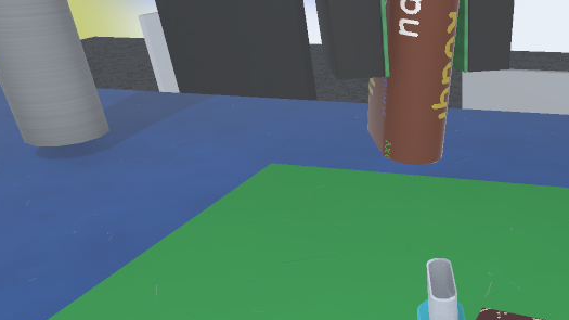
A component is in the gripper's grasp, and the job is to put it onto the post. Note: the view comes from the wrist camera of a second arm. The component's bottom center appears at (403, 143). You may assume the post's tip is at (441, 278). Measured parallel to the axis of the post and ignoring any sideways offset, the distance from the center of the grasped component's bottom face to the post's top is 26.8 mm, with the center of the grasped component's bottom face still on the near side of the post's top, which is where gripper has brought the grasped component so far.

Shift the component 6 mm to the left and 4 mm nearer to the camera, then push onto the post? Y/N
No. That move goes the wrong way. Swing the component's rear end 7° to the left, pivoting on its bottom. Turn it 12° clockwise, as seen from its rear end. Move the component 6 mm to the right and 4 mm nearer to the camera. Then slide it straight on.
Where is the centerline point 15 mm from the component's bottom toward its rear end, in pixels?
(409, 55)
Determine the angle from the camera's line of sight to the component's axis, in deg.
72
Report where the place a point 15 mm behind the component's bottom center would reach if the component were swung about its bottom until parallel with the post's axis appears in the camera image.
(397, 55)
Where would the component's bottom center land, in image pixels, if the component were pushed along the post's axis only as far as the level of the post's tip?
(410, 269)
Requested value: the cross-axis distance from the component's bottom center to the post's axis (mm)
7
